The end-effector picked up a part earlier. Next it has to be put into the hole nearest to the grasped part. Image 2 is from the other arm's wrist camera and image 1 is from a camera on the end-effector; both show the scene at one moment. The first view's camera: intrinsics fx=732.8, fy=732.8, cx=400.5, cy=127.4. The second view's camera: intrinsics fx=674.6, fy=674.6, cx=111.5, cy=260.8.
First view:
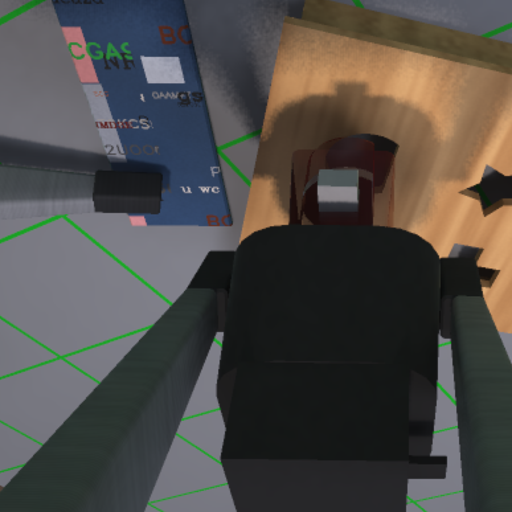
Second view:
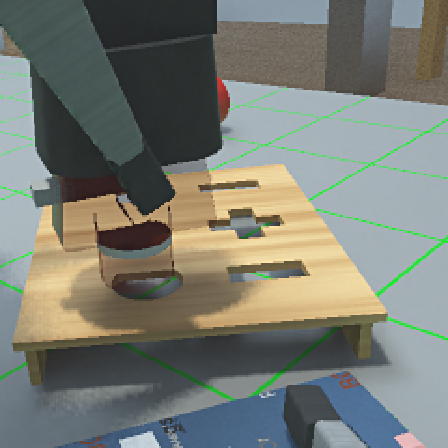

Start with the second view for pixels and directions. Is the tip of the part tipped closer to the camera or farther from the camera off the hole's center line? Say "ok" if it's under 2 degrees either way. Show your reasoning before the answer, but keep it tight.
Tip at x=137, y=275
50 mm back along its center line: x=121, y=92
If it were straight, that would be at x=121, y=92
The difference has a component of 0.0 px closer to the camera
At about 0.96 px/mm, that's 0.0 / 0.96 = 0.0 mm
Its tail end leans asin(0.0 / 50) = 0° that way
So: ok

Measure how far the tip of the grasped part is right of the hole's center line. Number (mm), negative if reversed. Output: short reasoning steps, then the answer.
Tip at x=137, y=275, hole at x=147, y=281
Gap along the axis ≈ 4.4 mm
Pushed straight in, it lands at x=138, y=289
Its miss has a component of 9.2 px left
Scale that way ≈ 3.59 px/mm
Offset = 9.2 / 3.59 = 2.6 mm
So: -2.6

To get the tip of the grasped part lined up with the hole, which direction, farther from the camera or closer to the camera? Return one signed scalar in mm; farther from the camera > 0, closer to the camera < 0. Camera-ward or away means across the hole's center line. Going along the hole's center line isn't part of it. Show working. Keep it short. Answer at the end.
The second view: tip at x=137, y=275, hole at x=147, y=281
The first view: tip at x=350, y=166, hole at x=366, y=165
Let g be the gap along the axis, d the offset away from the second view's camera, and s the offset to the right in the second view
s ≈ -2.6 mm
In the second view it looks 1.7 mm out along the axis: 0.88 g + 0.48 d = 1.7
In the first view it looks -3.9 mm across the axis (right is positive): 0.98 d - 0.2 s = -3.9
Solving: g = 4.4 mm, d = -4.5 mm
So: 4.5

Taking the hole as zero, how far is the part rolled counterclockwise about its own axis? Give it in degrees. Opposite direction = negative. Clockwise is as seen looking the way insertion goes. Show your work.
Across its tip, its midline runs from x=104, y=282 to x=169, y=269
Matched to the hole, that would run from x=103, y=278 to x=171, y=273
So it's rolled about 14° counterclockwise
So: 14
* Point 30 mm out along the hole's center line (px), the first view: x=361, y=263
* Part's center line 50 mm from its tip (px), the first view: x=334, y=357
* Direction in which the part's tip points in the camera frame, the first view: [0.00, -0.66, 0.75]
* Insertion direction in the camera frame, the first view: [0.00, -0.66, 0.75]
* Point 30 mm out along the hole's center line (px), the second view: x=138, y=181
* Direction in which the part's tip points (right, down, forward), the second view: [0.09, 0.89, 0.45]
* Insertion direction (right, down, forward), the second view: [0.09, 0.89, 0.45]
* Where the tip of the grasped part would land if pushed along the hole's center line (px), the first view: x=351, y=154

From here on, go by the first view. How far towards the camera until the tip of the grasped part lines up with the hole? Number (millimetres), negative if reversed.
-3.4

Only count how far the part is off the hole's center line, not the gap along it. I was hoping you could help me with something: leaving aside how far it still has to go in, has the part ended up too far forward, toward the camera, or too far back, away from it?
forward
